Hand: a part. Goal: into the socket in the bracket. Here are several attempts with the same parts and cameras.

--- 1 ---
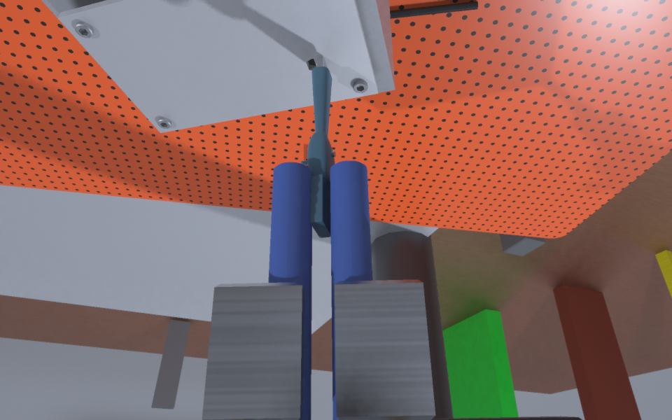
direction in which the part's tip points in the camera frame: [-0.01, -0.87, 0.50]

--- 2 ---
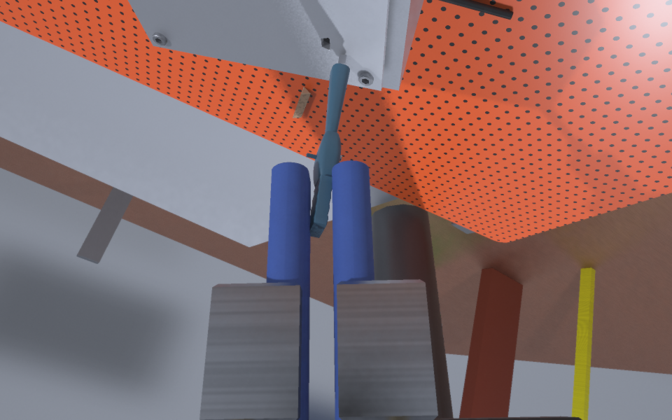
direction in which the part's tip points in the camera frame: [0.11, -0.88, 0.46]

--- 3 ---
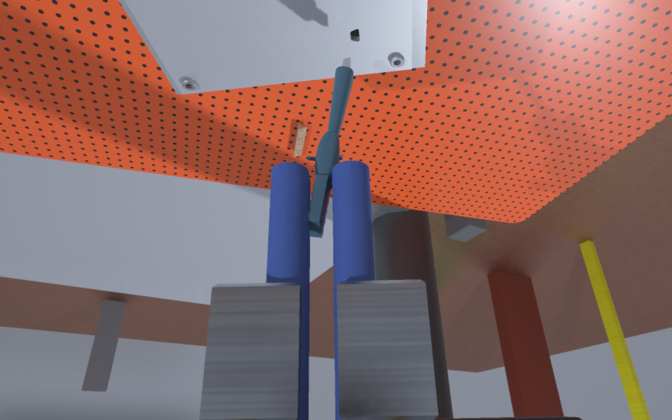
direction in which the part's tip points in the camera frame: [0.15, -0.86, 0.49]

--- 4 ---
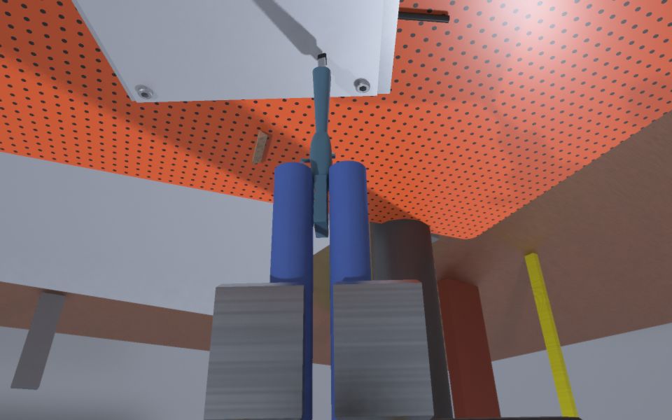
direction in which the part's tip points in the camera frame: [-0.01, -0.87, 0.50]

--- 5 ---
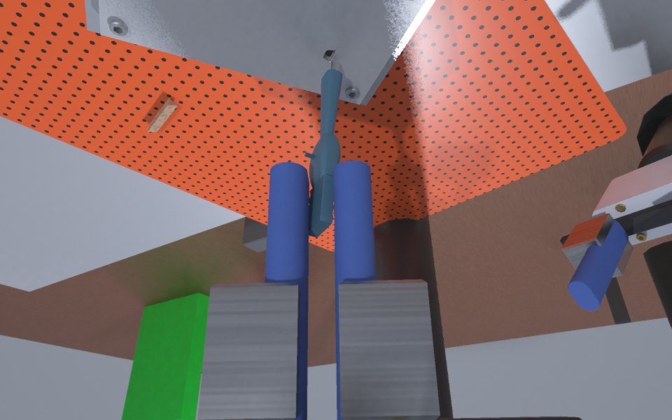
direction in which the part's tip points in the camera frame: [0.06, -0.85, 0.52]

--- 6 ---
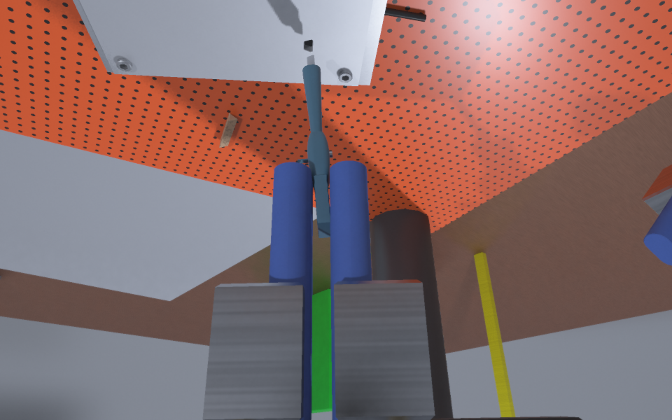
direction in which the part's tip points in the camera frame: [-0.09, -0.87, 0.48]

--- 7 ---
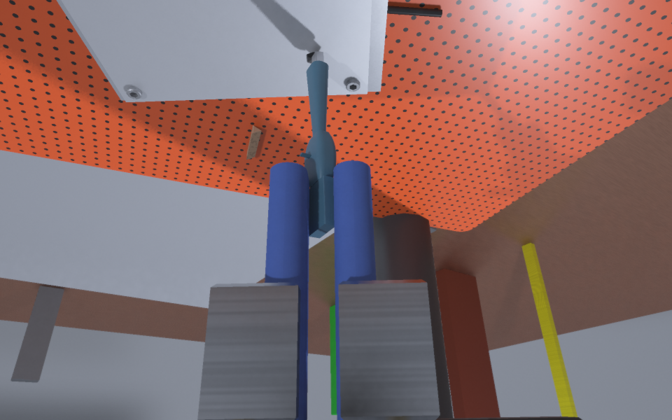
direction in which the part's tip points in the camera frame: [-0.04, -0.90, 0.44]

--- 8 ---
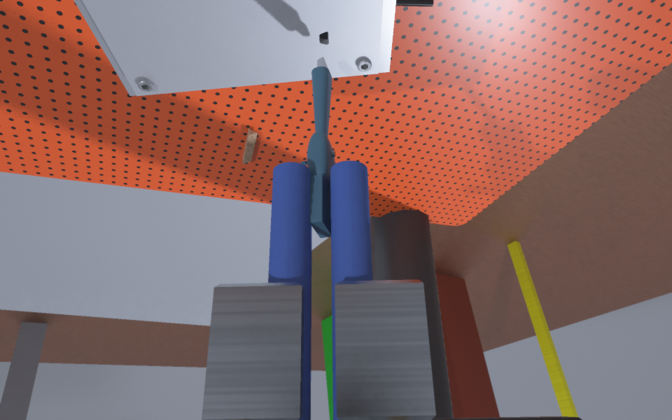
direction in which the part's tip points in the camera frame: [-0.01, -0.87, 0.50]
